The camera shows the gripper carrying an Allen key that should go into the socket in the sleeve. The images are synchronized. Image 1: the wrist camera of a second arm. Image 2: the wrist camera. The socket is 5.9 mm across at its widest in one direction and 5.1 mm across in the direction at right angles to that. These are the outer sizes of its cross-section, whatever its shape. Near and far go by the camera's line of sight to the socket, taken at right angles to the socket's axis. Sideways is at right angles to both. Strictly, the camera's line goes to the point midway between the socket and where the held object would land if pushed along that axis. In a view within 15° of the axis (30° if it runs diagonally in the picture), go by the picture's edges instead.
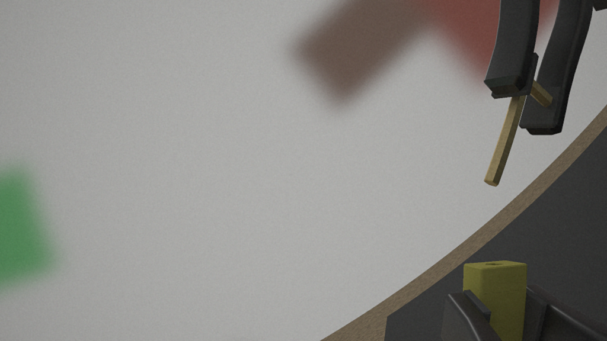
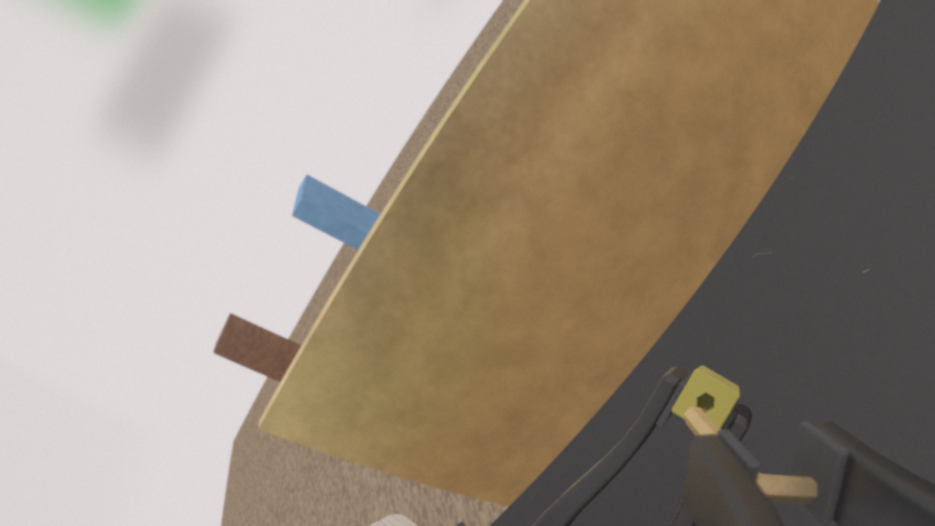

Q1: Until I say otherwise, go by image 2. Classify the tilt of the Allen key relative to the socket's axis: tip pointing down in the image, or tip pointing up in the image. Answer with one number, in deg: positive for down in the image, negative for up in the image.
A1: -14
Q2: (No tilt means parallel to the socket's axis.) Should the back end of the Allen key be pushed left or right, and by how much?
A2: Left, 22°
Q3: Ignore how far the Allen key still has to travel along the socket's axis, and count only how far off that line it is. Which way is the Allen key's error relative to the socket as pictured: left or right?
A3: Left
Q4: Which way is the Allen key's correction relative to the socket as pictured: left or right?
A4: Right
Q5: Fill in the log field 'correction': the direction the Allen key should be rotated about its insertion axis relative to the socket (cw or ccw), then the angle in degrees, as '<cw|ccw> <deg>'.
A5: cw 16
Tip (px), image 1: (490, 183)
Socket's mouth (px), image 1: (494, 263)
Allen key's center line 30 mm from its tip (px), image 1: (517, 100)
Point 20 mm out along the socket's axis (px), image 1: (493, 196)
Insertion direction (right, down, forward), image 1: [-0.01, 0.99, -0.17]
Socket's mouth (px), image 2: (705, 403)
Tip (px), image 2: (692, 415)
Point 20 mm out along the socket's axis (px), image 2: (700, 411)
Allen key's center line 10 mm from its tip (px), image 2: (705, 430)
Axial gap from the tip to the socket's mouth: 23.9 mm
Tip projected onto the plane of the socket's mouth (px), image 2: (699, 404)
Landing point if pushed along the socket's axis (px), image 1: (492, 264)
